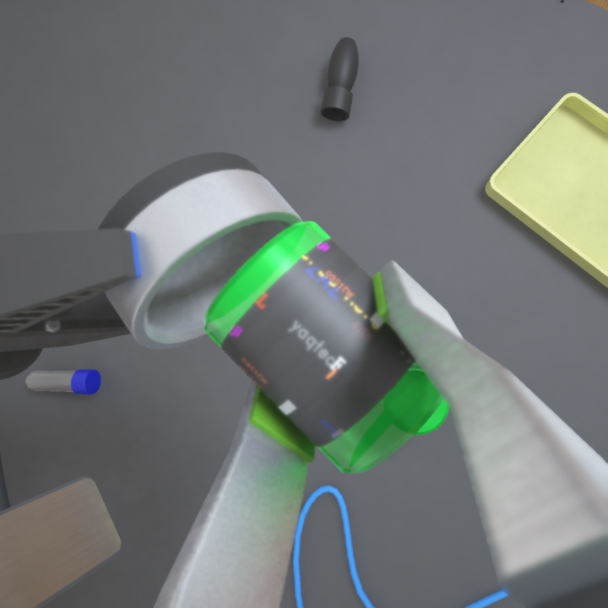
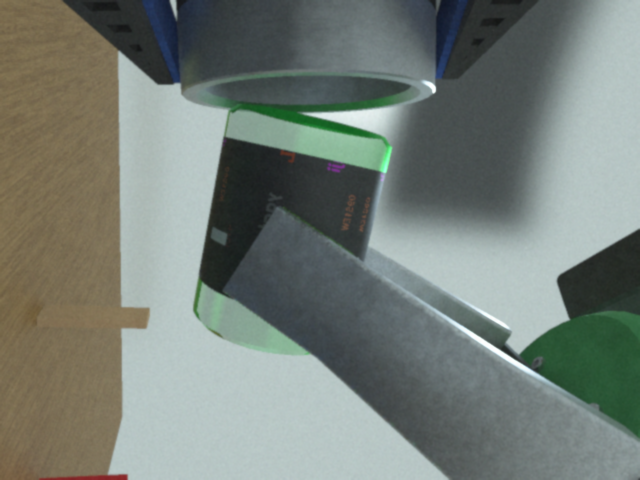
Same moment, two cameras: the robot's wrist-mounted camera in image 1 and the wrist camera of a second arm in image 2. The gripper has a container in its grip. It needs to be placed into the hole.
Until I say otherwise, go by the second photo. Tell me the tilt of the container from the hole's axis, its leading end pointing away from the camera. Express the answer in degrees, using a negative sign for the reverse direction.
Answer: -2

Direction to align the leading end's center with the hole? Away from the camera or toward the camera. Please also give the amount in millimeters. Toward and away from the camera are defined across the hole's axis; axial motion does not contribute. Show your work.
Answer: The second photo: leading end at (312, 122), hole at (308, 98)
The first photo: leading end at (257, 273), hole at (226, 286)
Let g be the gap along the axis, d the offset away from the second photo's camera, and s the offset to the right in the second photo
s ≈ 0.7 mm
In the second photo it looks 6.3 mm out along the axis: 0.99 g + 0.15 d = 6.3
In the first photo it looks 9.1 mm across the axis (right is positive): 0.91 d - 0.42 s = 9.1
Solving: g = 4.8 mm, d = 10.3 mm
=> toward, 10.3 mm

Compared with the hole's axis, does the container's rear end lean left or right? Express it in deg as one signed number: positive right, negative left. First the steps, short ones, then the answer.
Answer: Leading end at (312, 122)
20 mm back along its center line: (296, 195)
If it were straight, that would be at (313, 197)
The difference has a component of 16.7 px left
At about 3.63 px/mm, that's 16.7 / 3.63 = 4.6 mm
Its rear end leans asin(4.6 / 20) = 13° that way, so its leading end points right
=> -13

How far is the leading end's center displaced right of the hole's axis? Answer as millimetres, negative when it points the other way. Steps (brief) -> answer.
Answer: Leading end at (312, 122), hole at (308, 98)
Gap along the axis ≈ 4.8 mm
Pushed straight in, it lands at (311, 104)
Its miss has a component of 2.9 px right
Scale that way ≈ 3.9 px/mm
Offset = 2.9 / 3.9 = 0.7 mm
=> 0.7
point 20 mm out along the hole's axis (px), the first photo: (265, 336)
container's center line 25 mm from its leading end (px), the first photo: (317, 334)
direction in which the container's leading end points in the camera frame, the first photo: [-0.71, -0.70, 0.07]
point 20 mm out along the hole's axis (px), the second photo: (310, 180)
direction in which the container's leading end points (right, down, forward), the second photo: [0.21, -0.96, -0.16]
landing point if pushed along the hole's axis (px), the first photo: (247, 261)

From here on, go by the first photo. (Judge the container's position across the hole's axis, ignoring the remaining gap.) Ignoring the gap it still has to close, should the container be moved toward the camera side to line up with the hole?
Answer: No

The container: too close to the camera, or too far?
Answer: Too close

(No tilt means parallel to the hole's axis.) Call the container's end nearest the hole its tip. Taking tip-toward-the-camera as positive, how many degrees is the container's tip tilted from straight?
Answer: 12 degrees

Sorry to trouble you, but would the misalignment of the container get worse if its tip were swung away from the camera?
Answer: No
